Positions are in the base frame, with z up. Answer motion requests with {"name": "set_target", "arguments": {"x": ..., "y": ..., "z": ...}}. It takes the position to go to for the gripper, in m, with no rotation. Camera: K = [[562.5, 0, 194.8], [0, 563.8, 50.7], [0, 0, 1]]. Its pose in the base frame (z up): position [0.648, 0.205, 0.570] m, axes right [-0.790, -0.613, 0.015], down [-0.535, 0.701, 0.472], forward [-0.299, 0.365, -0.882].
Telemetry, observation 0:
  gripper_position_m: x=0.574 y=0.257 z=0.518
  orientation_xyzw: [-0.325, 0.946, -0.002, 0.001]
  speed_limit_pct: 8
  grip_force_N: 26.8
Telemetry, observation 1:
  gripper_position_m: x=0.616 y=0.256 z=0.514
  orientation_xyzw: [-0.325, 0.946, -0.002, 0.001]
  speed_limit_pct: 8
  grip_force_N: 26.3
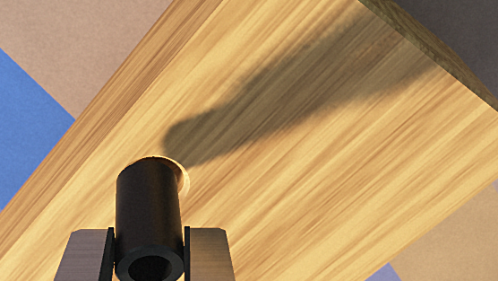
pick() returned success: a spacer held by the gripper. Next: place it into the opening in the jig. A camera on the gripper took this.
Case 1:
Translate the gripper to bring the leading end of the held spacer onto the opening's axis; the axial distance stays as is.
{"name": "set_target", "arguments": {"x": 0.613, "y": 0.259, "z": 0.514}}

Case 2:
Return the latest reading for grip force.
26.3 N

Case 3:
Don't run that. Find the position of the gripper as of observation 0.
x=0.574 y=0.257 z=0.518
